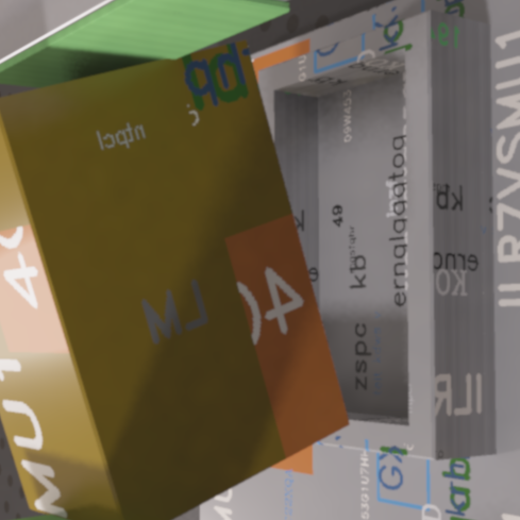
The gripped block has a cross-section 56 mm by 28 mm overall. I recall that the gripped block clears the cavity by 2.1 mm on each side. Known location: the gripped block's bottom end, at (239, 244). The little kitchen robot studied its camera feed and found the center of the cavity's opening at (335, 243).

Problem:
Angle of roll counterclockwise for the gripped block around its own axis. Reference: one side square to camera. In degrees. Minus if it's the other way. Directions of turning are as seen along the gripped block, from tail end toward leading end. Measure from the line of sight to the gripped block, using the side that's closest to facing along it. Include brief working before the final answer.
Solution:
Across its leading end, its midline runs from (188, 63) to (287, 417)
Square to the camera, that would run from (174, 71) to (303, 417)
So it's rolled about 8° clockwise
Final answer: -8
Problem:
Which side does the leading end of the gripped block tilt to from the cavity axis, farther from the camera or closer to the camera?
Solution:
farther
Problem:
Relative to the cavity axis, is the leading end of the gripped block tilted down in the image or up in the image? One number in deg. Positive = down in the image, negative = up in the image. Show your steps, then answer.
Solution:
Leading end at (239, 244)
30 mm back along its center line: (74, 306)
If it were straight, that would be at (64, 234)
The difference has a component of 71.2 px down in the image
At about 7.35 px/mm, that's 71.2 / 7.35 = 9.7 mm
Its tail end leans asin(9.7 / 30) = 19° that way, so its leading end points up in the image
Final answer: -19
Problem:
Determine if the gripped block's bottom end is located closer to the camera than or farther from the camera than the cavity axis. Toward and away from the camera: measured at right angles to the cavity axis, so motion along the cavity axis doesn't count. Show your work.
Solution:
Leading end at (239, 244), cavity at (335, 243)
Gap along the axis ≈ 26.9 mm
Pushed straight in, it lands at (367, 252)
Its miss has a component of 32.3 px closer to the camera
Scale that way ≈ 4.22 px/mm
Offset = 32.3 / 4.22 = 7.7 mm
Final answer: closer
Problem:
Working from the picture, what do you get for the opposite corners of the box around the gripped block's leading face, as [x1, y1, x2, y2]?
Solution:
[138, 39, 351, 423]
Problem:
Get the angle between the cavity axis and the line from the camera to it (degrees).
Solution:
47 degrees
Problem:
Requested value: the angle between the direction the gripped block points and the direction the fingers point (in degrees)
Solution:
91 degrees
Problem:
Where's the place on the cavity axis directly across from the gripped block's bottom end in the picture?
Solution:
(209, 235)
